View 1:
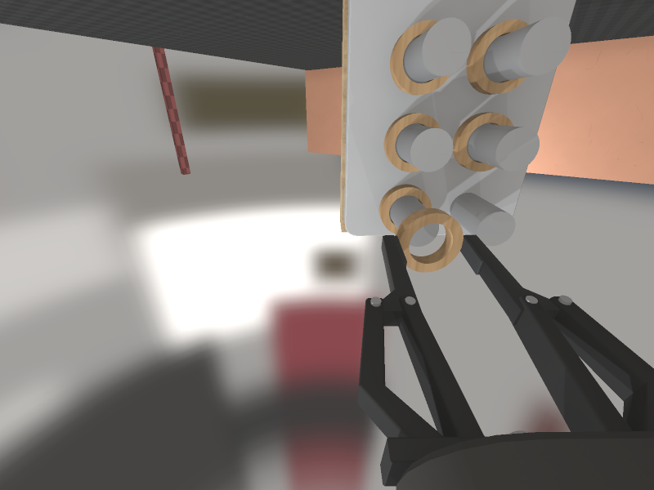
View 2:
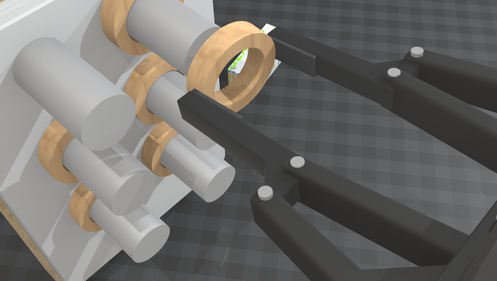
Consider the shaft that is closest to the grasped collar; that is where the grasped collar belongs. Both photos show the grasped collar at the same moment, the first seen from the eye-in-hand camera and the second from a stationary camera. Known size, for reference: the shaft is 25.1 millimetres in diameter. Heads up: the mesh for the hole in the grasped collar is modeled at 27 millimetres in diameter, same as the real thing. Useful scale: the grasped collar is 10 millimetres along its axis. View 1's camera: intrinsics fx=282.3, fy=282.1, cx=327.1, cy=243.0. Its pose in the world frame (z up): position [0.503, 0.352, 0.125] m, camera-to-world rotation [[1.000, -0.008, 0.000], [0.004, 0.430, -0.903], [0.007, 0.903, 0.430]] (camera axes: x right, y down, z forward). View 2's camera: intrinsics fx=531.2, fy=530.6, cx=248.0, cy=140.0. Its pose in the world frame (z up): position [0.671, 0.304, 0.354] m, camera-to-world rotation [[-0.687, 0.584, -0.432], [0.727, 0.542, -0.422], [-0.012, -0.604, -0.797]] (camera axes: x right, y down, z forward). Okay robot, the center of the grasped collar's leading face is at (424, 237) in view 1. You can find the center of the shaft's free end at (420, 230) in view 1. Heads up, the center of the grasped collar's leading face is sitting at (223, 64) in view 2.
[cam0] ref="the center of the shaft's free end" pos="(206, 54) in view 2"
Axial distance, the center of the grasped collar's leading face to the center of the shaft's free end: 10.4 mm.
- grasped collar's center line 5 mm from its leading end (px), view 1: (427, 240)
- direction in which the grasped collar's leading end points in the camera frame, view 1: [-0.07, -0.43, 0.90]
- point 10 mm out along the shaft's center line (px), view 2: (223, 65)
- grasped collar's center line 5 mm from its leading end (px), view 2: (232, 70)
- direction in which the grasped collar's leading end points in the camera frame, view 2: [-0.68, -0.58, 0.45]
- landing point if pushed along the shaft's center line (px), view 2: (206, 52)
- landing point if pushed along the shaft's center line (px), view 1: (420, 231)
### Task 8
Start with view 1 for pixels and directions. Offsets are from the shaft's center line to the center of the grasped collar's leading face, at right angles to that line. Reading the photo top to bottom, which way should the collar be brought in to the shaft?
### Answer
Toward the top
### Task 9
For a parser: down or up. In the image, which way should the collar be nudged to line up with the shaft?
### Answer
up
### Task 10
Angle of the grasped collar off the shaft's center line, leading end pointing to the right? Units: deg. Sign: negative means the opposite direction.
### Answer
-4
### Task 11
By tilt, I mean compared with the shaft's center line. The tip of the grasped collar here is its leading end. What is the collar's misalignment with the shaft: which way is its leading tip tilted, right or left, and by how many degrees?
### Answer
Left, 4 degrees
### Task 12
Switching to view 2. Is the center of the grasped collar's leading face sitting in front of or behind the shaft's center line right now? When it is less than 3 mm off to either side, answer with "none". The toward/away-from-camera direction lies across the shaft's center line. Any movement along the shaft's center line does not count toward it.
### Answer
none
